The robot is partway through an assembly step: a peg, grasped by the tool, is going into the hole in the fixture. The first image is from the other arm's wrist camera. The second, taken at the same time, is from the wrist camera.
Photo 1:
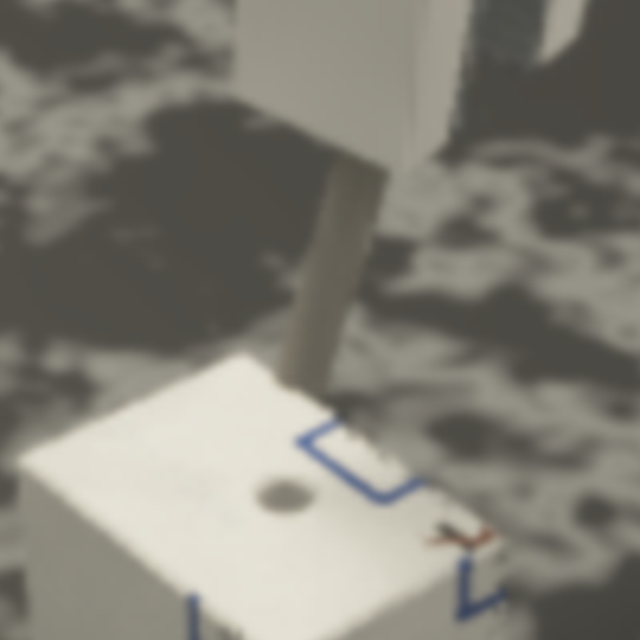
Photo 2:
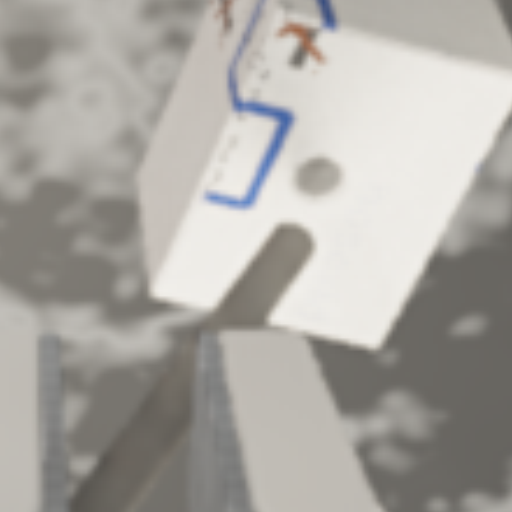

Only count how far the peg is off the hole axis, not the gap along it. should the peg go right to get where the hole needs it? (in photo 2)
yes

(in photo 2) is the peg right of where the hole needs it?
no

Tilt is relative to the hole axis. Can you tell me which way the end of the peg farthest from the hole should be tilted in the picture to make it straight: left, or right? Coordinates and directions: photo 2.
Right

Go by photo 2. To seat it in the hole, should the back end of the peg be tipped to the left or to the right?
right
